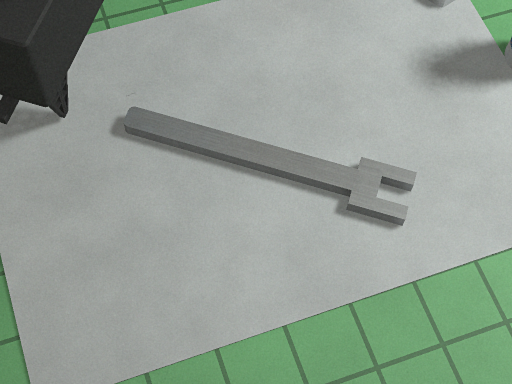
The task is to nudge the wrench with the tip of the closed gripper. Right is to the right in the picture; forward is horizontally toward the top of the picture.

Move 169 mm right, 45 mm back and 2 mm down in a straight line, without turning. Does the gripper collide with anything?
Yes.
